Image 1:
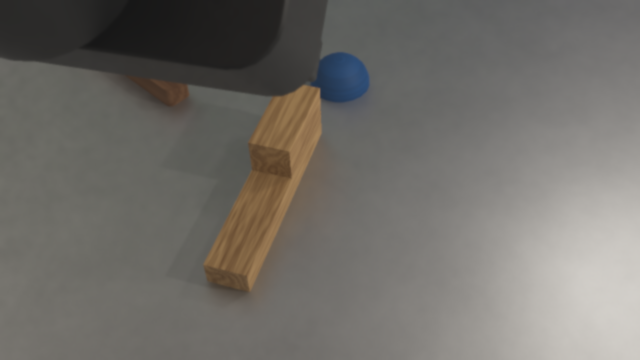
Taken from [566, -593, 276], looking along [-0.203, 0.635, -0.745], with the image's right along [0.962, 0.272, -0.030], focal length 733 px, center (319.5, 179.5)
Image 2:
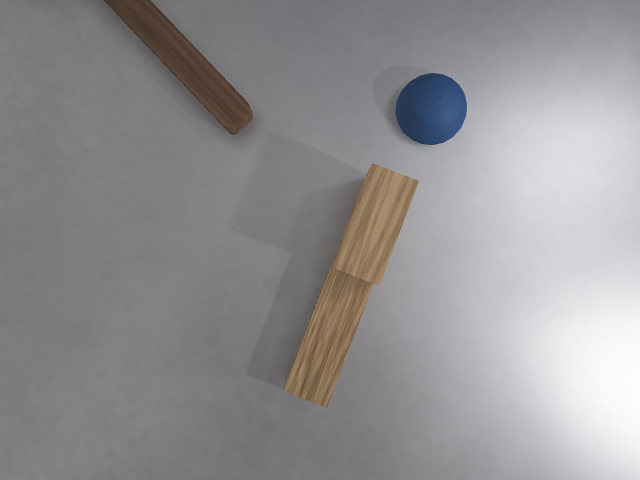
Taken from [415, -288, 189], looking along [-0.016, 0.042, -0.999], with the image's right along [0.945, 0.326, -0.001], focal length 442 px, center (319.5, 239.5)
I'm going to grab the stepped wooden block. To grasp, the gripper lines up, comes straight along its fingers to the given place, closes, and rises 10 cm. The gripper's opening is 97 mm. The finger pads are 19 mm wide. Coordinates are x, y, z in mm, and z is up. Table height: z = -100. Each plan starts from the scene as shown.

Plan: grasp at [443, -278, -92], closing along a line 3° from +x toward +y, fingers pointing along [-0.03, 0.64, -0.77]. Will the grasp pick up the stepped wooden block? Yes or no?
Yes

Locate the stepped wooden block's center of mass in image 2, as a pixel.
[356, 264]

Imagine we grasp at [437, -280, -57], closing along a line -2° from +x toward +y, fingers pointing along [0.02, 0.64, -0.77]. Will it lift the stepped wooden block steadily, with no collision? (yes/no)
yes

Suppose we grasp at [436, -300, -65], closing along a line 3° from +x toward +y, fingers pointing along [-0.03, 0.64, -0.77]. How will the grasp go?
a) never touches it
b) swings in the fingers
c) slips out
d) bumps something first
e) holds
a
